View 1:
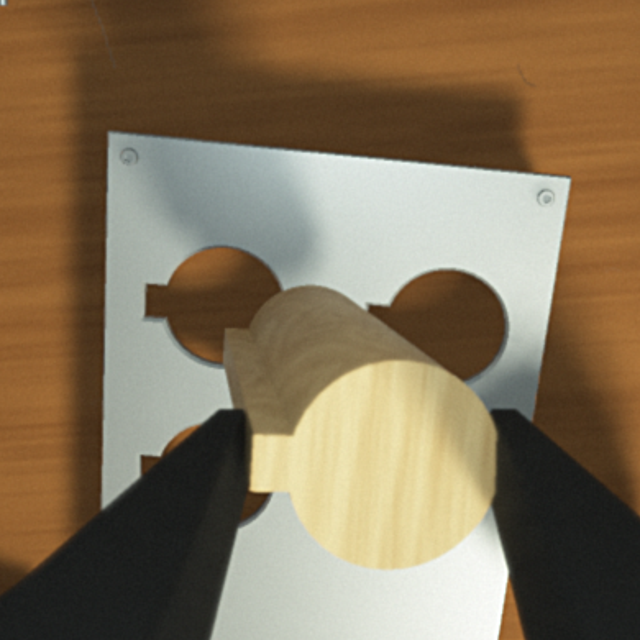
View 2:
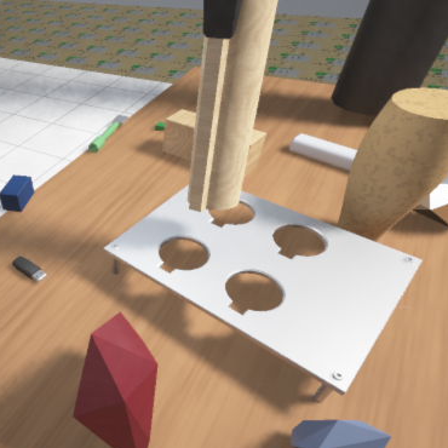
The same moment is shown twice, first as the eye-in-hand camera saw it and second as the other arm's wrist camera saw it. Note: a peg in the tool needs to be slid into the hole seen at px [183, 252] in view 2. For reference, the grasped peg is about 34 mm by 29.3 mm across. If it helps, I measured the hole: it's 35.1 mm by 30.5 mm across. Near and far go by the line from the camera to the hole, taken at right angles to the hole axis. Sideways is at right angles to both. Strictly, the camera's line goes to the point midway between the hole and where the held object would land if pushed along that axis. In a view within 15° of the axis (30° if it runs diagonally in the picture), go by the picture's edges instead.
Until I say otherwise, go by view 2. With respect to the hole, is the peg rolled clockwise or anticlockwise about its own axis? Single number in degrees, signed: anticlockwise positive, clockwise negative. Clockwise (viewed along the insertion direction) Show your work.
Across its tip, its midline runs from (191, 194) to (235, 206)
Matched to the hole, that would run from (191, 194) to (235, 206)
So it's rolled about 0°
Answer: 0
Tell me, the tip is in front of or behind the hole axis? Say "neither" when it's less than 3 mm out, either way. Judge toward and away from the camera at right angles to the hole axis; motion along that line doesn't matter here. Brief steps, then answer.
View 2: tip at (212, 200), hole at (183, 252)
View 1: tip at (309, 349), hole at (223, 308)
Let g be the gap along the axis, d the offset away from view 2's camera, and s the offset to the right in view 2
s ≈ 10.6 mm
In view 2 it looks 32.7 mm out along the axis: 0.75 g + 0.67 d - 0.02 s = 32.7
In view 1 it looks -0.8 mm out along the axis: 0.3 g - 0.73 d + 0.62 s = -0.8
Solving: g = 25.5 mm, d = 20.6 mm
Answer: behind
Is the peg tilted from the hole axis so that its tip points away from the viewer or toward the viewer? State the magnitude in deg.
12° toward
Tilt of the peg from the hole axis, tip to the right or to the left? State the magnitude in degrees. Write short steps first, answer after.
Tip at (212, 200)
50 mm back along its center line: (226, 107)
If it were straight, that would be at (231, 114)
The difference has a component of 6.3 px to the left
At about 2.09 px/mm, that's 6.3 / 2.09 = 3.0 mm
Its rear end leans asin(3.0 / 50) = 3° that way, so its tip points to the right
Answer: 3° right
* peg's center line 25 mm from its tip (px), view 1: (324, 369)
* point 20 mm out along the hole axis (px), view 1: (211, 331)
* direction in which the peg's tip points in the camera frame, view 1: [-0.18, -0.18, 0.97]
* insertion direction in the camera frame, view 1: [0.00, -0.31, 0.95]
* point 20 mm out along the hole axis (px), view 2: (188, 226)
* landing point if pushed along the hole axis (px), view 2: (204, 234)
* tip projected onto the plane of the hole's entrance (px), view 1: (315, 318)
